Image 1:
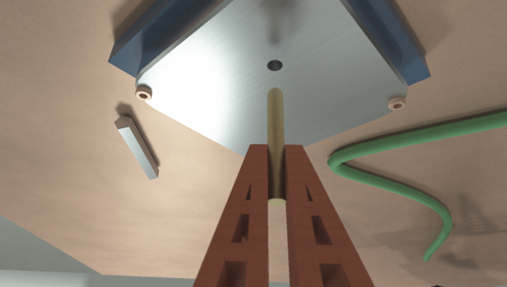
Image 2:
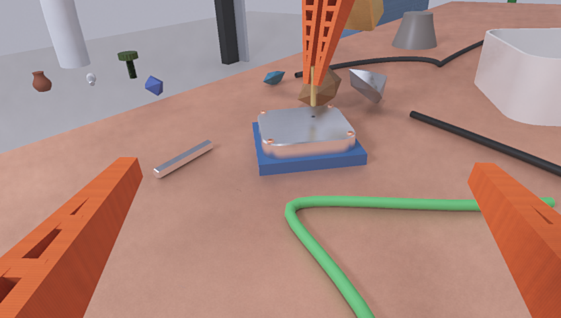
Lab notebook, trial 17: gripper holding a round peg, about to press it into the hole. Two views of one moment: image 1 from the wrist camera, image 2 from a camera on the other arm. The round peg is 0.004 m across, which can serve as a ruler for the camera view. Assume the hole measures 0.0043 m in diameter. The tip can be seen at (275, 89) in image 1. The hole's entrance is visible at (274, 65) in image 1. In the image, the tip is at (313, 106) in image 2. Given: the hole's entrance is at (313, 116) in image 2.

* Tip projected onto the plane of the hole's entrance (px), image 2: (313, 116)
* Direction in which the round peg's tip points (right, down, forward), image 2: [0.04, 0.87, 0.49]
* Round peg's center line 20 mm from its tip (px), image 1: (276, 158)
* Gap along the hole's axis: 8.4 mm
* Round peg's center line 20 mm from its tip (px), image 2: (313, 80)
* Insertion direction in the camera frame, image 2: [0.04, 0.87, 0.49]
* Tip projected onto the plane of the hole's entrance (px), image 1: (274, 65)
